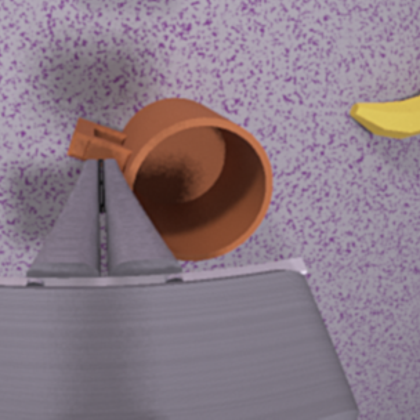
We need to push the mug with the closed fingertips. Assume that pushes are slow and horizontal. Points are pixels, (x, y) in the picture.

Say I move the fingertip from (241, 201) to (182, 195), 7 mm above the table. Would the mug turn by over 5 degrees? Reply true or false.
true
